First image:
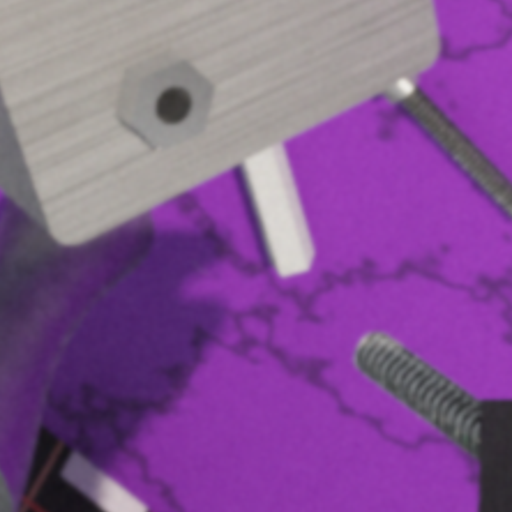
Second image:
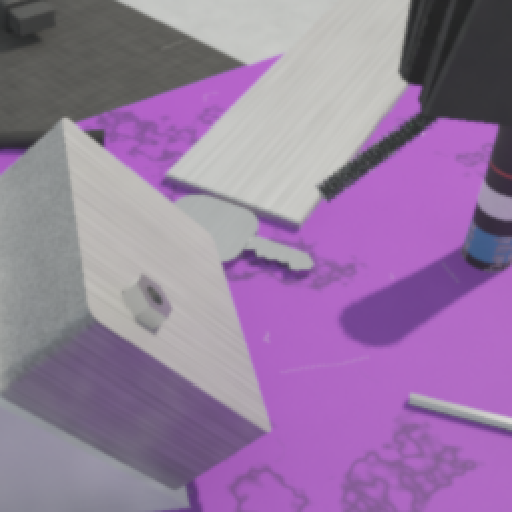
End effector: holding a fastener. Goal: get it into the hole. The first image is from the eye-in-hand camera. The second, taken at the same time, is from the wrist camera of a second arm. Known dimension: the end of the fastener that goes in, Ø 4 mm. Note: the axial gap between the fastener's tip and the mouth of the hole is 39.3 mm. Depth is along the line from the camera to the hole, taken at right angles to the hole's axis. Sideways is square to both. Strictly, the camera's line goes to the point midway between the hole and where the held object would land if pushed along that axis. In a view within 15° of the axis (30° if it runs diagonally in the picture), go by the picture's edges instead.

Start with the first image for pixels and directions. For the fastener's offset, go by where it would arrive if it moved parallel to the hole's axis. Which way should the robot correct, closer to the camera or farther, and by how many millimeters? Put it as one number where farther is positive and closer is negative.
-5.9 mm
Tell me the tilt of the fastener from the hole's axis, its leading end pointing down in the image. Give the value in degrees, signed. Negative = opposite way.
0
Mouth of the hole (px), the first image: (173, 105)
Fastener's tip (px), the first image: (370, 351)
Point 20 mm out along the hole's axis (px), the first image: (270, 163)
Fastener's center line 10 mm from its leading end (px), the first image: (442, 403)
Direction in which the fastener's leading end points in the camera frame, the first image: [-0.63, -0.26, 0.73]
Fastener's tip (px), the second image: (322, 194)
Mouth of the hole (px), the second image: (154, 295)
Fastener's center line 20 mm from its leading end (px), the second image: (425, 118)
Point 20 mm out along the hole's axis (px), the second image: (234, 235)
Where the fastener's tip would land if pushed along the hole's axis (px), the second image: (147, 322)
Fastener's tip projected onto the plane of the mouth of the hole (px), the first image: (162, 199)
